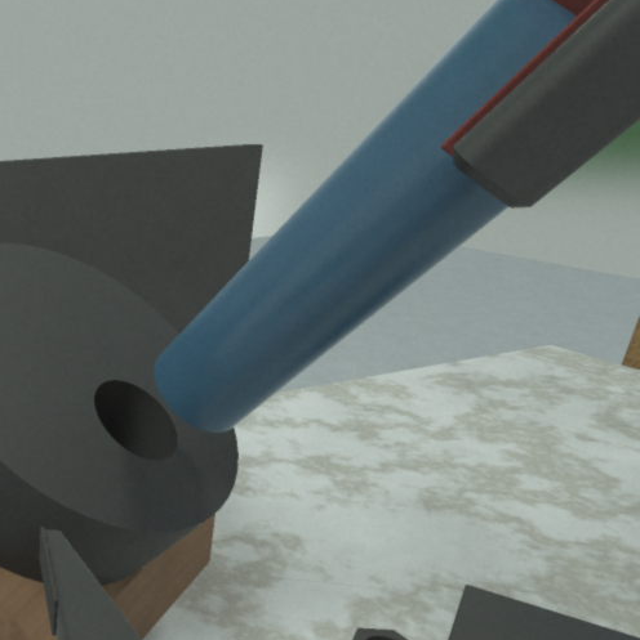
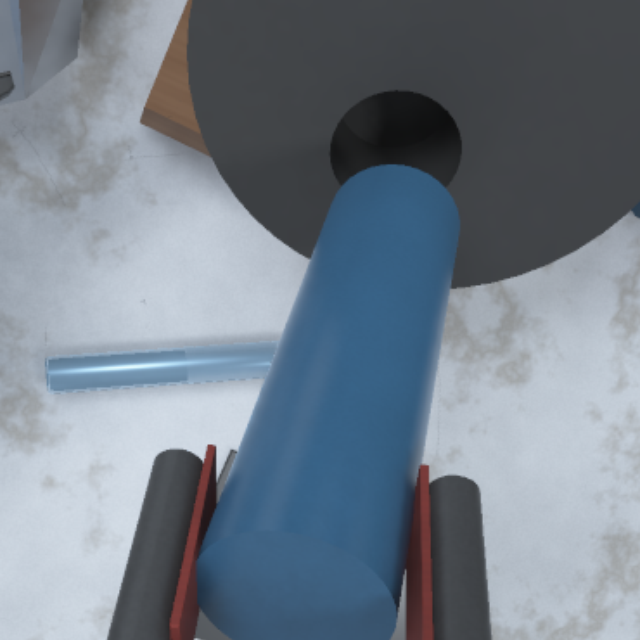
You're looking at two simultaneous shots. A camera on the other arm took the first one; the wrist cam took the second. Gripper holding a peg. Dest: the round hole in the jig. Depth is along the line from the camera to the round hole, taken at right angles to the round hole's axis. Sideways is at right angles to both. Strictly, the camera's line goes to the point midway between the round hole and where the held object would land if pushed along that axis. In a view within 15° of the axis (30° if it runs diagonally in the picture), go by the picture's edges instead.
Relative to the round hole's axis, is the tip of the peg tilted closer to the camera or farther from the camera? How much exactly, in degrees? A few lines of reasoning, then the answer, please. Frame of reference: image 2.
Tip at x=393, y=225
50 mm back along its center line: x=356, y=362
If it were straight, that would be at x=391, y=374
The difference has a component of 10.6 px closer to the camera
At about 4.22 px/mm, that's 10.6 / 4.22 = 2.5 mm
Its tail end leans asin(2.5 / 50) = 3° that way, so its tip points farther from the camera
Answer: Farther, 3°
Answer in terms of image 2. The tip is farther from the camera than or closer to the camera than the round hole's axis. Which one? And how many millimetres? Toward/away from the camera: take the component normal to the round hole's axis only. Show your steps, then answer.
Image 2: tip at x=393, y=225, round hole at x=395, y=153
Image 1: tip at x=198, y=388, round hole at x=136, y=418
Let g be the gap along the axis, d the offset away from image 2's camera, and s the offset to the right in image 2
s ≈ -0.3 mm
In image 2 it looks 15.3 mm out along the axis: 0.46 g + 0.89 d = 15.3
In image 1 it looks 18.0 mm out along the axis: 0.82 g + 0.24 d + 0.52 s = 18.0
Solving: g = 20.2 mm, d = 6.8 mm
Answer: Farther, 6.8 mm
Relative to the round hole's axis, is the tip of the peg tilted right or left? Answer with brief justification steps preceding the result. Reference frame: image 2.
Tip at x=393, y=225
50 mm back along its center line: x=356, y=362
If it were straight, that would be at x=391, y=374
The difference has a component of 34.8 px left
At about 5.57 px/mm, that's 34.8 / 5.57 = 6.2 mm
Its tail end leans asin(6.2 / 50) = 7° that way, so its tip points right
Answer: Right
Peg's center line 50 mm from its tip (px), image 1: x=330, y=267
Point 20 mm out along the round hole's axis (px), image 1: x=178, y=377
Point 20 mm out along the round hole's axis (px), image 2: x=394, y=198
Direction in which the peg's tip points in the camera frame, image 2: [0.24, -0.64, 0.73]
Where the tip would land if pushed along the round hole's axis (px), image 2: x=393, y=179
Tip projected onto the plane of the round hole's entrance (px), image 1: x=154, y=429
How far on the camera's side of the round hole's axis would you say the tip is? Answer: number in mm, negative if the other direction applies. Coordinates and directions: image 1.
-2.6
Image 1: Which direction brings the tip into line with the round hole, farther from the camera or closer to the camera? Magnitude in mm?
Closer, 2.6 mm
